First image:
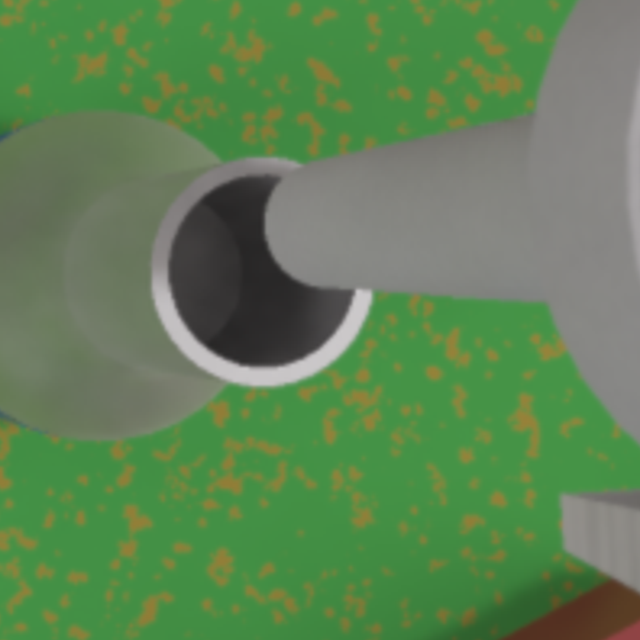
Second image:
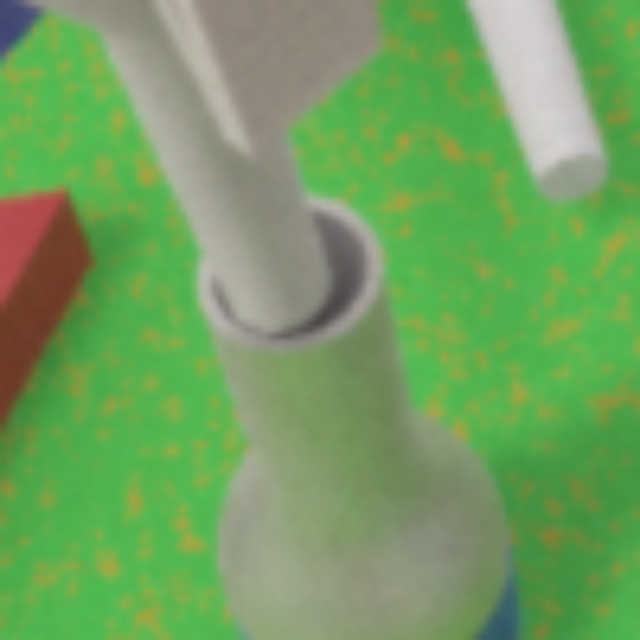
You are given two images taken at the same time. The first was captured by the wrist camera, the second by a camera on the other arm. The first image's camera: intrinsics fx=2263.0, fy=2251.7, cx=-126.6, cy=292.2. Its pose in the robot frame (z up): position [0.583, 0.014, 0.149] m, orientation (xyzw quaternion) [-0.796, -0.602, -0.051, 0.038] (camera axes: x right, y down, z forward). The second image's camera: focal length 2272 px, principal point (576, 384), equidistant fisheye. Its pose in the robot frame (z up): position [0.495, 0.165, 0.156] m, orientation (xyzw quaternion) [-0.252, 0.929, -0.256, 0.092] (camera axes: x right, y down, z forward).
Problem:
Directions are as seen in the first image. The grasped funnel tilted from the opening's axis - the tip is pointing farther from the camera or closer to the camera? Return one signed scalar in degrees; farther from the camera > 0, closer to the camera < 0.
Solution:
-3.6
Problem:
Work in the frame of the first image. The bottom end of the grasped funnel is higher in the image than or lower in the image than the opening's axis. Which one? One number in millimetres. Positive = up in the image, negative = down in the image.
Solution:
3.7
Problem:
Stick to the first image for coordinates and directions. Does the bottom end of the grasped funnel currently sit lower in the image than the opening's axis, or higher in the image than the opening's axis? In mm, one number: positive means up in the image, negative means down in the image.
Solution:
3.7
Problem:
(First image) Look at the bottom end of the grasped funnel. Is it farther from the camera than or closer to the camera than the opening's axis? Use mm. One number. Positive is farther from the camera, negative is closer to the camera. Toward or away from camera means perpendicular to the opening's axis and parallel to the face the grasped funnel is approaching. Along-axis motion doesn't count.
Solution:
4.0
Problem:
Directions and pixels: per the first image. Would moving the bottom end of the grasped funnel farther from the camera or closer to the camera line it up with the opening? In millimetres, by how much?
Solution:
4.0 mm closer
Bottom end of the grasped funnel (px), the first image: (325, 223)
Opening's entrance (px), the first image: (263, 271)
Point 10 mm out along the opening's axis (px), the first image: (299, 270)
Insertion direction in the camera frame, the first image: [-0.13, 0.00, 0.99]
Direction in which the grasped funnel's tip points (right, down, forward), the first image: [-0.19, 0.00, 0.98]
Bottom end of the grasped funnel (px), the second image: (278, 286)
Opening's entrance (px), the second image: (289, 271)
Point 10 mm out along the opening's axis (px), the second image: (275, 216)
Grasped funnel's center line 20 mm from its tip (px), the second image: (236, 176)
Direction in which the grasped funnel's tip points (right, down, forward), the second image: [0.09, 0.48, 0.87]
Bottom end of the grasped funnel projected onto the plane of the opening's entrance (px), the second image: (285, 314)
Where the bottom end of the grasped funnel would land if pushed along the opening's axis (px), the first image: (305, 225)
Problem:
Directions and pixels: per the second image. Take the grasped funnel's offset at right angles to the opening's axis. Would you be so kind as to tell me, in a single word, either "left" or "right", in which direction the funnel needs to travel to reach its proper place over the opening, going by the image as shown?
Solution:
right
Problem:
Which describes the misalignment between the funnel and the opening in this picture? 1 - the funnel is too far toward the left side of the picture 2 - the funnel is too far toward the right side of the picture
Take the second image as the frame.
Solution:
1
